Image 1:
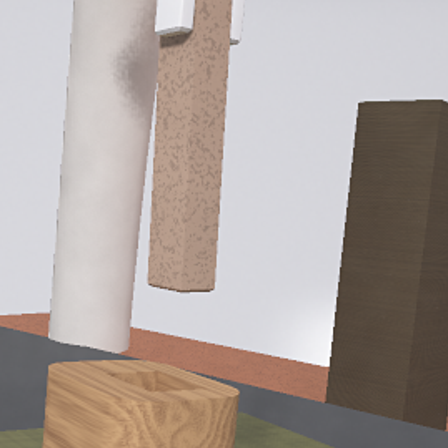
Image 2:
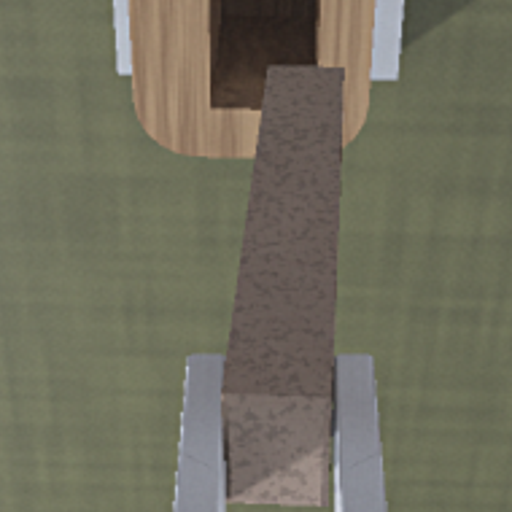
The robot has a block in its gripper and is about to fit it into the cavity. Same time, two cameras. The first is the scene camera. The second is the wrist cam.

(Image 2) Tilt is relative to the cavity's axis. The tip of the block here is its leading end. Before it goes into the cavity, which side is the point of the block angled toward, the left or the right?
It's angled toward the right.

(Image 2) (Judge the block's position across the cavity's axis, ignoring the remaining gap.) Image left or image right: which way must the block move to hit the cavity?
Image left

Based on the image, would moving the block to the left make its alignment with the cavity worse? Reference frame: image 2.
No

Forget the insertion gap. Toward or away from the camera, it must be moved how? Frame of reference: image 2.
Away from the camera

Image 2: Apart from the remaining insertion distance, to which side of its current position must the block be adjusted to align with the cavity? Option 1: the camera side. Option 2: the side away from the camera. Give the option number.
2

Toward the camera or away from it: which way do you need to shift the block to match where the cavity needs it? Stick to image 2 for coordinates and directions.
Away
